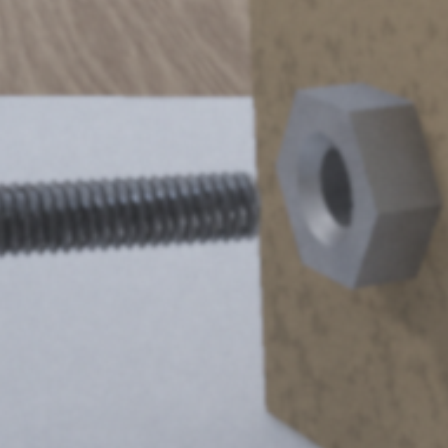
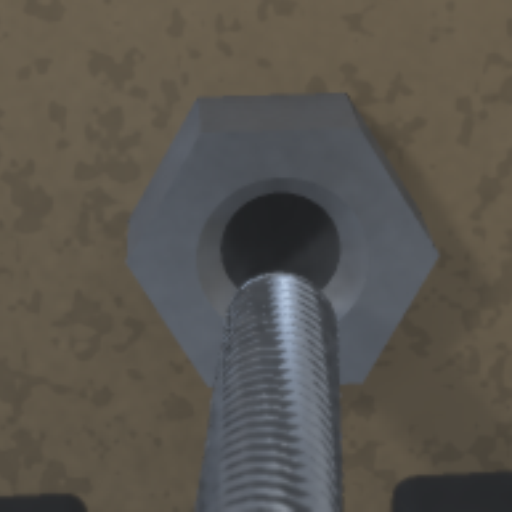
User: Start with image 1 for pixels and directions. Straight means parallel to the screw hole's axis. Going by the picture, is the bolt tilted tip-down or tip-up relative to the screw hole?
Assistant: tip-down
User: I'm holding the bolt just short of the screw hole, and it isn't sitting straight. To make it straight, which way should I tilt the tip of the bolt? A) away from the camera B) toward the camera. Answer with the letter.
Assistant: A
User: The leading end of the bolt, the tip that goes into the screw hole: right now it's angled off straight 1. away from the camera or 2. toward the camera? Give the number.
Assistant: 2
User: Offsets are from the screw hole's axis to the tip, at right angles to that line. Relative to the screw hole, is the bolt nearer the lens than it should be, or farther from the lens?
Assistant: Farther
